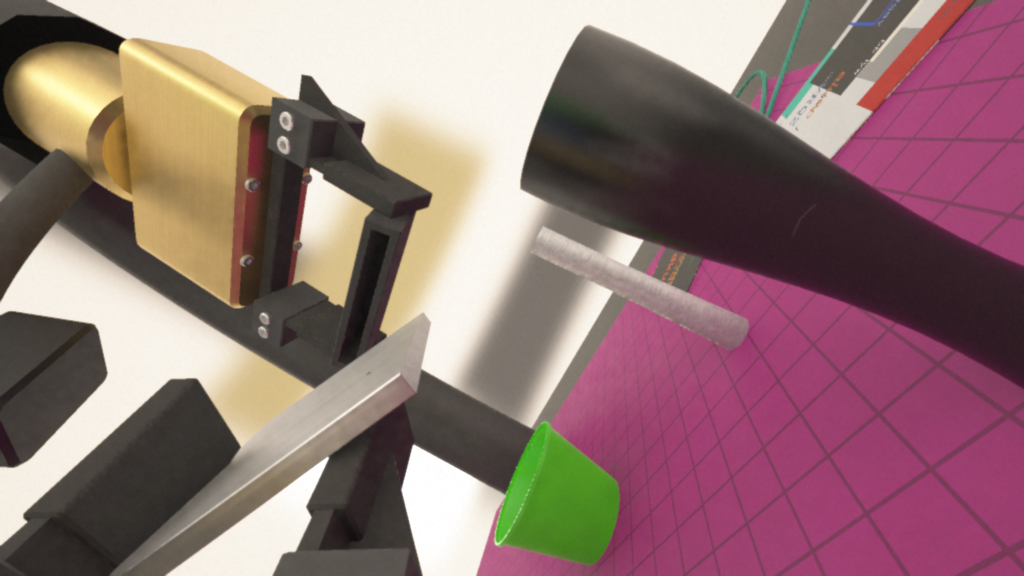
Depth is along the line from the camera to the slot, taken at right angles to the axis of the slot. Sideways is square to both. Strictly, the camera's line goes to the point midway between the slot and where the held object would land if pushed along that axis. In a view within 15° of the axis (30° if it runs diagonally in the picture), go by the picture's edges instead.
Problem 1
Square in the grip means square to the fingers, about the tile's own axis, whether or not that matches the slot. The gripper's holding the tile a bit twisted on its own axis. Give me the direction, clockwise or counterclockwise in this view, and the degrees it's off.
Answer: Counterclockwise, 33°

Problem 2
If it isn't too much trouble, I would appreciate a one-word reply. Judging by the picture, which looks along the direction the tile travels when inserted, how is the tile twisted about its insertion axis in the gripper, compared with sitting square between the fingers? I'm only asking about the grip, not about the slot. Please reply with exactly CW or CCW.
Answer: CCW

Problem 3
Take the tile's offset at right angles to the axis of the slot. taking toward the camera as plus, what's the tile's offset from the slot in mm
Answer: -7.3 mm

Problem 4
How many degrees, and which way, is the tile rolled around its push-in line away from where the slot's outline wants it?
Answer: 34° clockwise.

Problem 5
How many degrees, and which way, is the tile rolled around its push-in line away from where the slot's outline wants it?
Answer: 34° clockwise.

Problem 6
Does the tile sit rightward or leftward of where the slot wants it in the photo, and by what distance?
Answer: Rightward, 7.3 mm

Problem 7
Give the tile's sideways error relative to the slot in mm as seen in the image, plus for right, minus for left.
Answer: +7.3 mm

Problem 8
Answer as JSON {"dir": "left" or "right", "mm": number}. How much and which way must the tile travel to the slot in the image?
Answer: {"dir": "left", "mm": 7.3}

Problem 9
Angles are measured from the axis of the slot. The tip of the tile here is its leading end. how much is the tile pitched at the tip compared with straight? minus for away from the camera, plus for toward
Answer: -26°

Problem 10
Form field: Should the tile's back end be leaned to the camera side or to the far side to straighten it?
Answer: The back end should be leaned 26° to the far side.

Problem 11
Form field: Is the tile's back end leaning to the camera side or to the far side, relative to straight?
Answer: The back end leans 26° to the camera side.
